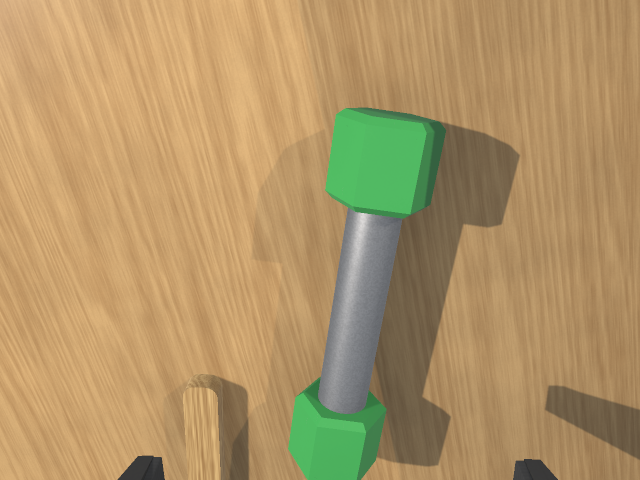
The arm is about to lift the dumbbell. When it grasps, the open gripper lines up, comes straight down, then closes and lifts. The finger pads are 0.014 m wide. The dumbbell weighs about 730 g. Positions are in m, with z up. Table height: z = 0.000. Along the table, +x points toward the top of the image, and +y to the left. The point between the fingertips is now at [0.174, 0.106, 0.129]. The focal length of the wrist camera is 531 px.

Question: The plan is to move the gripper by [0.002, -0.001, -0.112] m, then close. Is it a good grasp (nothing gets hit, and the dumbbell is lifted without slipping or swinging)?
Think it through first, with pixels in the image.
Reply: Open fingertips: [239, 292] and [438, 292]
Their height above the table: 0.017 m
Way in: clear.
The fingers overlap it by 0.015 m from their tips.
Width at the pads: 0.025 m
Once gripped, the pads press on it head-on.
Weight: about 730 g
Center of mass: [358, 307], 0.007 m horizontally from the middle of where it's gripped
The pads can hold that.
Answer: Yes

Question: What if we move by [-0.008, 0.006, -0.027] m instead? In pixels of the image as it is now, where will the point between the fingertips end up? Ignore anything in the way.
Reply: [318, 433]

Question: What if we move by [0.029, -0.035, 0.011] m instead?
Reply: [494, 415]

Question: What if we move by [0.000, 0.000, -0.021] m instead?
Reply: [336, 425]

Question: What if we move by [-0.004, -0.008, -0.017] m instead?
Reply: [363, 446]

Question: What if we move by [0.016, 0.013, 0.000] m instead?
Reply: [286, 427]
